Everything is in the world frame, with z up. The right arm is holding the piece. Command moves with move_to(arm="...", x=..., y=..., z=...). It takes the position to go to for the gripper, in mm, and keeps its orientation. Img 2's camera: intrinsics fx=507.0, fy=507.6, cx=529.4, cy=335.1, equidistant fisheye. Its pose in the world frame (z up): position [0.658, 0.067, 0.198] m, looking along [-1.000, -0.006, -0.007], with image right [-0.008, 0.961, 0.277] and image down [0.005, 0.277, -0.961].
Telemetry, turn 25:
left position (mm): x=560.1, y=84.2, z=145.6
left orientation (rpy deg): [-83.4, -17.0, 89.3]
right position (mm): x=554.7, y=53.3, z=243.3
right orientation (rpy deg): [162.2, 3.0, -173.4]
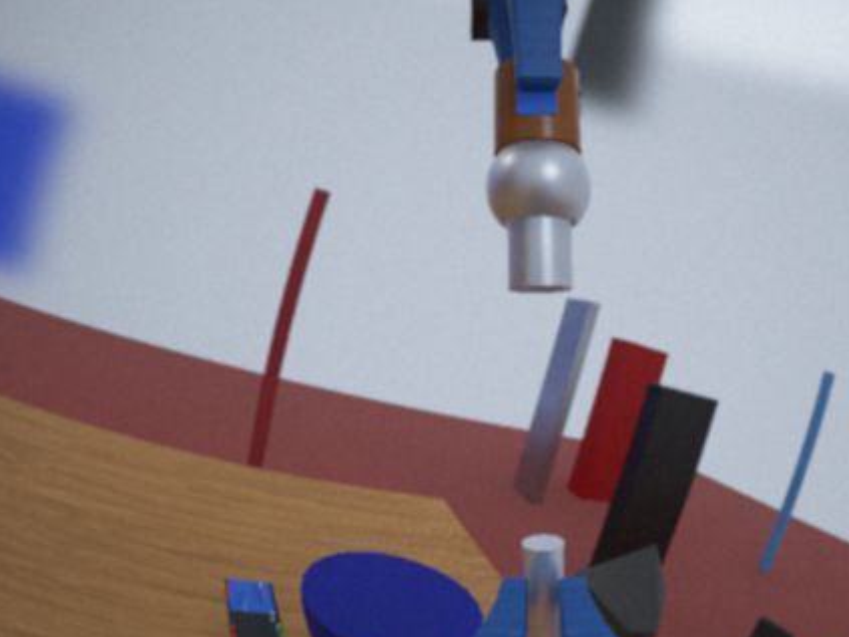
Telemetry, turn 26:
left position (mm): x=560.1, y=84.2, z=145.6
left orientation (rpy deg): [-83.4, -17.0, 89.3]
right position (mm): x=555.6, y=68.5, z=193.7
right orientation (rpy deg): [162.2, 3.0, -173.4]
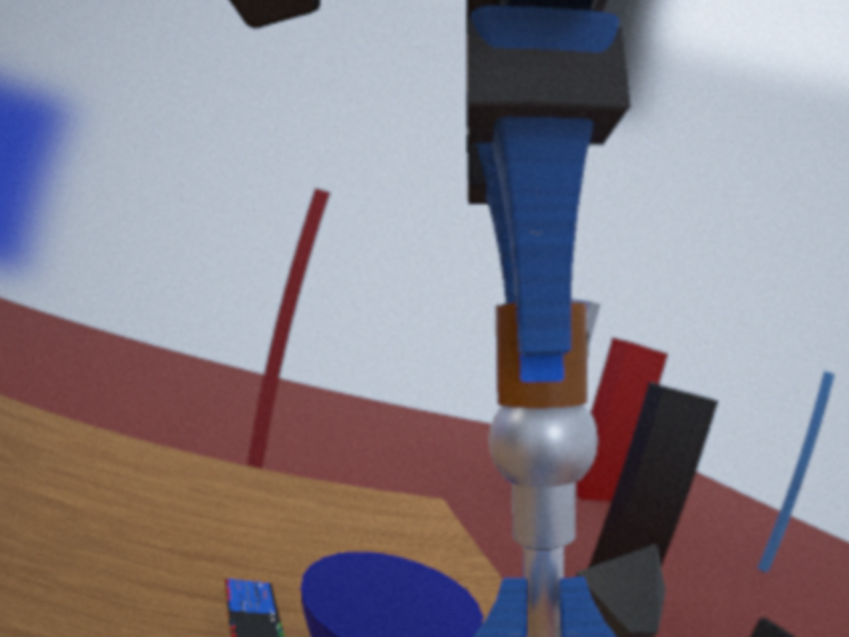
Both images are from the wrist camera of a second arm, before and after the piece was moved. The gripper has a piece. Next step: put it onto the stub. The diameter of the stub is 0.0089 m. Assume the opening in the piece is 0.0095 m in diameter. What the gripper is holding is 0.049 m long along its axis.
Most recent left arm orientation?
[-83.4, -17.0, 89.3]
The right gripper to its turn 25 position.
move_to(arm="right", x=554.7, y=53.3, z=243.3)
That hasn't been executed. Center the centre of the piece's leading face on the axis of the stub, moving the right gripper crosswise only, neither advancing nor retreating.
move_to(arm="right", x=555.6, y=68.3, z=193.6)
